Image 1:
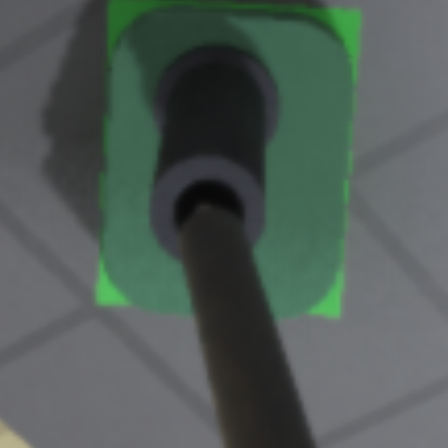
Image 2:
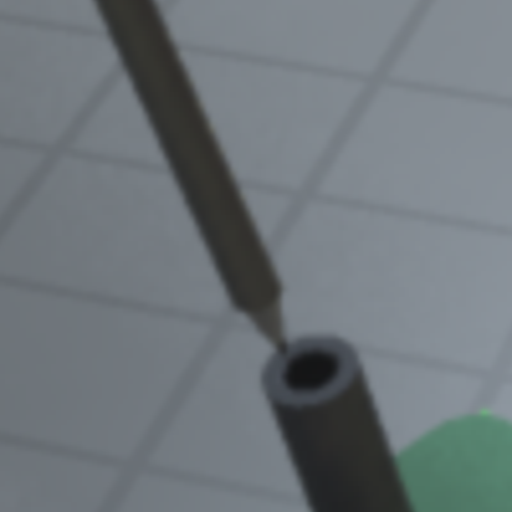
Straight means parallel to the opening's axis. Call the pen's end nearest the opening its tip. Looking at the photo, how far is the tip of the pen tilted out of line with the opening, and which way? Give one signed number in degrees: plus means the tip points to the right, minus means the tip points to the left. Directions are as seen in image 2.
3°

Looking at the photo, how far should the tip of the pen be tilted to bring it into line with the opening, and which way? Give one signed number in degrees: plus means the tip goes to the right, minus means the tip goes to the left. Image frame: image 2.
-3°

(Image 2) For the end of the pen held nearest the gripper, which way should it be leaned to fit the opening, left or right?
right

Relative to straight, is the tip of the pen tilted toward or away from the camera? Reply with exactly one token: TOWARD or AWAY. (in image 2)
TOWARD

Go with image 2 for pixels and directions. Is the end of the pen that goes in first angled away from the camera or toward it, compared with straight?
toward

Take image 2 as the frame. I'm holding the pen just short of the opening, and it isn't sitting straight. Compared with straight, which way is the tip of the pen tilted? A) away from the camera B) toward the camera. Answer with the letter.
B

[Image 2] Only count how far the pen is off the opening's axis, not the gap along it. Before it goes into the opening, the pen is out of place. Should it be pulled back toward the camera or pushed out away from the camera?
Pushed out

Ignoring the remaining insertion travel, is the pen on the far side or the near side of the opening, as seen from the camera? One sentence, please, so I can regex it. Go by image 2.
It is on the near side.

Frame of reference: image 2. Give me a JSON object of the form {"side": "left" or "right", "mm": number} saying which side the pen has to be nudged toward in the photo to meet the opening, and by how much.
{"side": "right", "mm": 2.7}

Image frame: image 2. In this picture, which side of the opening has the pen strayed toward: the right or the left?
It has strayed toward the left.
